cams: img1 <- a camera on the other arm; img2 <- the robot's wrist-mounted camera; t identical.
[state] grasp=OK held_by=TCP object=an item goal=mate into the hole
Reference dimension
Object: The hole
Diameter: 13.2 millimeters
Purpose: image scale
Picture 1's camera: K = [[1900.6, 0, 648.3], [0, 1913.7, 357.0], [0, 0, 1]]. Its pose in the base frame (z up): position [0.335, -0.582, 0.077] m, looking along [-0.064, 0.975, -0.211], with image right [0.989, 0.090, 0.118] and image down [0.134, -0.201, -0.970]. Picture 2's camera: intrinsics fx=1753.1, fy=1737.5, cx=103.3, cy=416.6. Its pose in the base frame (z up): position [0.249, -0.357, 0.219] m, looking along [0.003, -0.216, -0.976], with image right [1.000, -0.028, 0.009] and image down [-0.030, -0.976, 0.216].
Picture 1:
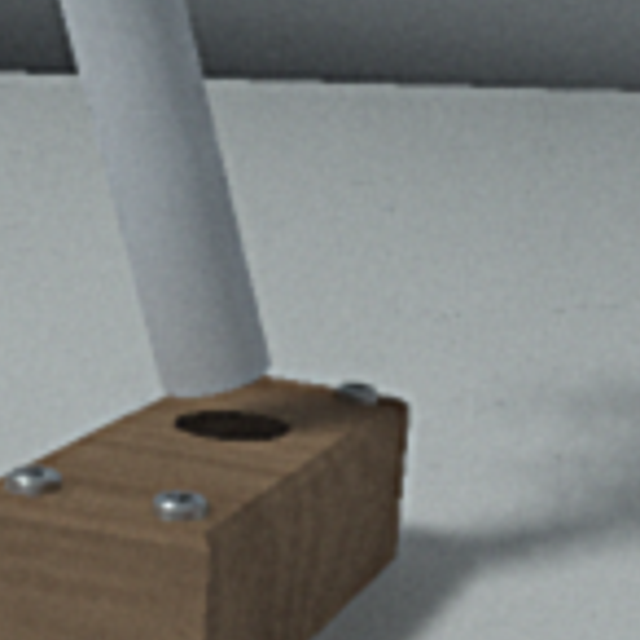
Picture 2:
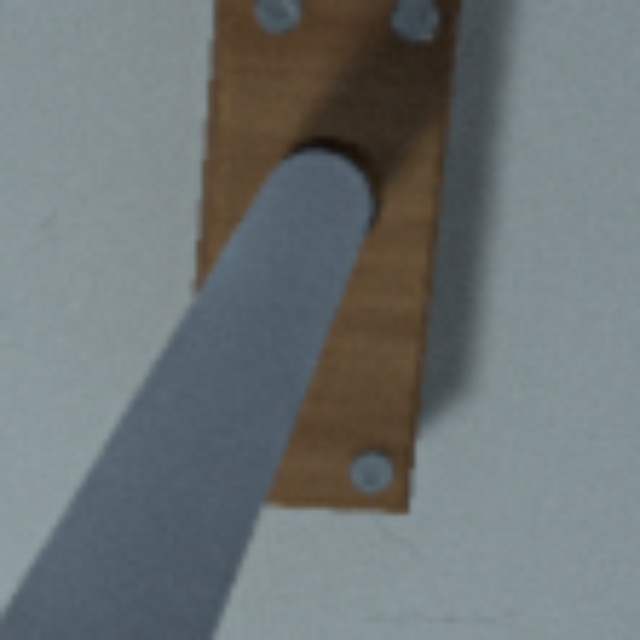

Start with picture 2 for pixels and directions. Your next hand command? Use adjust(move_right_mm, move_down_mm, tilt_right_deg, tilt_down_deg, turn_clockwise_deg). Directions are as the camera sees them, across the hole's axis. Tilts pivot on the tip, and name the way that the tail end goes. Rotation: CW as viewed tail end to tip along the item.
adjust(2.1, -0.7, 14, -10, 0)
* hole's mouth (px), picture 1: (232, 425)
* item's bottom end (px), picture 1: (216, 374)
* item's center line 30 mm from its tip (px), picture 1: (152, 116)
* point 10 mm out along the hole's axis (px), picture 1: (239, 340)
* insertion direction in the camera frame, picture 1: [-0.12, 0.97, 0.21]
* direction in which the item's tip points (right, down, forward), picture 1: [0.15, 0.92, 0.35]
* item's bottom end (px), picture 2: (315, 205)
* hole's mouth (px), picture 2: (327, 194)
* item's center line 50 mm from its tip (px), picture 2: (239, 362)
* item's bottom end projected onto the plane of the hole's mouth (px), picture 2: (308, 200)
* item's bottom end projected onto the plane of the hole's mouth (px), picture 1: (213, 424)
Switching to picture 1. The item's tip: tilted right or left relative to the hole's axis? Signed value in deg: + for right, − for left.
16.9
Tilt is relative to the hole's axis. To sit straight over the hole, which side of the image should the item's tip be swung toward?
Left
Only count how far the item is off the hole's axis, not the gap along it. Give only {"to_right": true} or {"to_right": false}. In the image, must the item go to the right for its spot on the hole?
{"to_right": true}
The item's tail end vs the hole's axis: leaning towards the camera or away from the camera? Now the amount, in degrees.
towards, 5.6 deg
